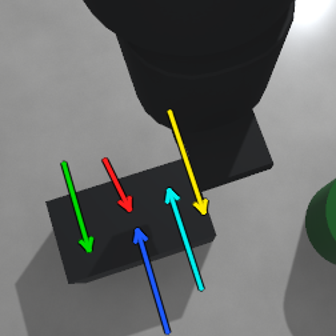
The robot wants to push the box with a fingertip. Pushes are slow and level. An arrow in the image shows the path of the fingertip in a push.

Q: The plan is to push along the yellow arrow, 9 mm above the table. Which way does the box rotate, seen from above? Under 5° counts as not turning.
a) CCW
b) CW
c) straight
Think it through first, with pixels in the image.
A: The push goes from (169, 111) to (203, 212).
In the image, it goes mostly down.
The center of mass is at (134, 222).
The push's line passes right of the center of mass.
Pushing down, right of the center of mass, turns it clockwise.
Answer: b
